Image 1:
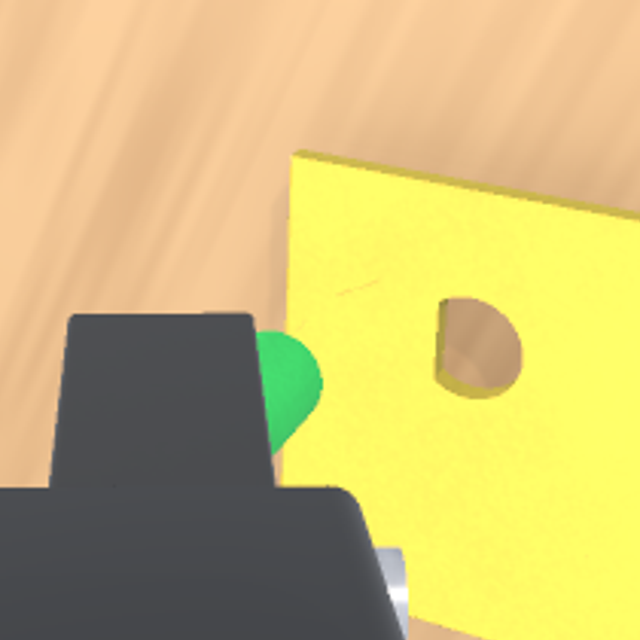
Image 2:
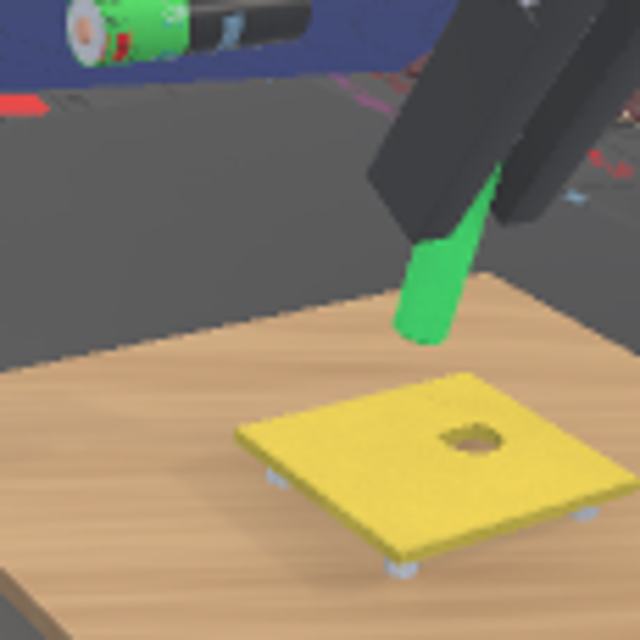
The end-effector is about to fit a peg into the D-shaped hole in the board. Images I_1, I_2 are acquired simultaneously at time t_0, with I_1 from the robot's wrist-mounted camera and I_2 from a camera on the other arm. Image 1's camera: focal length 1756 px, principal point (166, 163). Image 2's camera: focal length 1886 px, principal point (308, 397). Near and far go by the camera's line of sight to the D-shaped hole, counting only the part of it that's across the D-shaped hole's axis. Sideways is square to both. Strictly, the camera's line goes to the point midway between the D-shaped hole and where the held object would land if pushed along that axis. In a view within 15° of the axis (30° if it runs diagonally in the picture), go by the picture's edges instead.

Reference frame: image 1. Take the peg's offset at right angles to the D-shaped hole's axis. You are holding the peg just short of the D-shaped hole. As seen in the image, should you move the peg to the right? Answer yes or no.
Yes
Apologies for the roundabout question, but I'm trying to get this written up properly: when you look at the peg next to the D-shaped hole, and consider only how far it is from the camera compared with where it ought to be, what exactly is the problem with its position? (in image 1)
It's too far from the camera
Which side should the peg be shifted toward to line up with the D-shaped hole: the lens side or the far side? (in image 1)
the lens side
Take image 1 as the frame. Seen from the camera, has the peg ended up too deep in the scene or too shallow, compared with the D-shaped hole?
Too deep
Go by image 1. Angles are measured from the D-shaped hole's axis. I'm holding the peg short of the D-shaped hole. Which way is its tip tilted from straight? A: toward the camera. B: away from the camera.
B
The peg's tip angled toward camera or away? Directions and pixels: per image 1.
away
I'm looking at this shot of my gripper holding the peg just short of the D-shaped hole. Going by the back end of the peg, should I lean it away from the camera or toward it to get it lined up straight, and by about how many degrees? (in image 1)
Away from the camera, 8°
